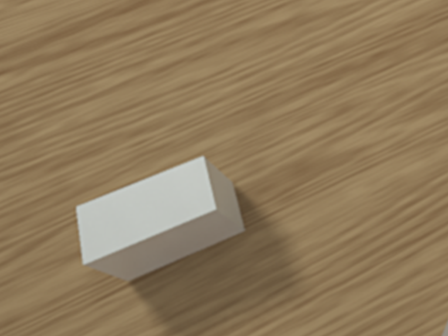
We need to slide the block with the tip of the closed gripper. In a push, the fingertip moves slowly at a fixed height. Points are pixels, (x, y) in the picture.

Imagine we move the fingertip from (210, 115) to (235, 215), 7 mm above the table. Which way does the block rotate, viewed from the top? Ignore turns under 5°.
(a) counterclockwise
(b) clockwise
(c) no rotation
b
